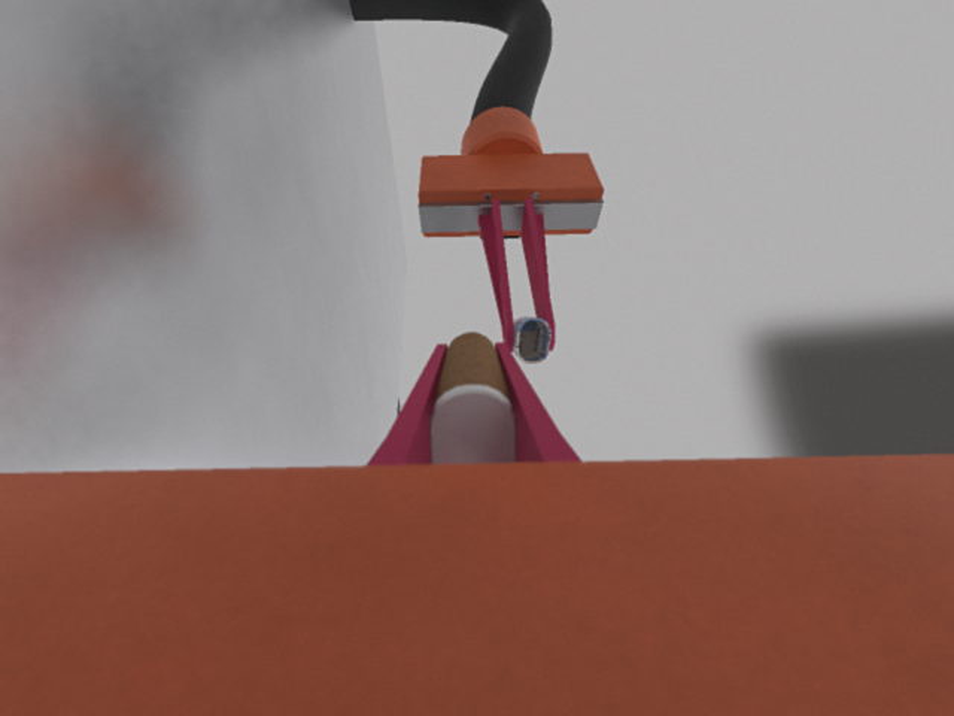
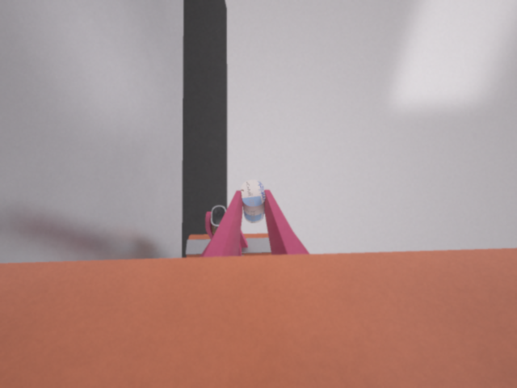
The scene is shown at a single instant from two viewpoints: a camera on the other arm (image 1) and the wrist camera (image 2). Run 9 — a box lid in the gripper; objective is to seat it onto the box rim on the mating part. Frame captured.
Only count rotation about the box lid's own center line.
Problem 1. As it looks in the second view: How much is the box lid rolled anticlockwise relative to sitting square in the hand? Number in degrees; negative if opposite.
6

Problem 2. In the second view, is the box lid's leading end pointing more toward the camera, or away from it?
Away
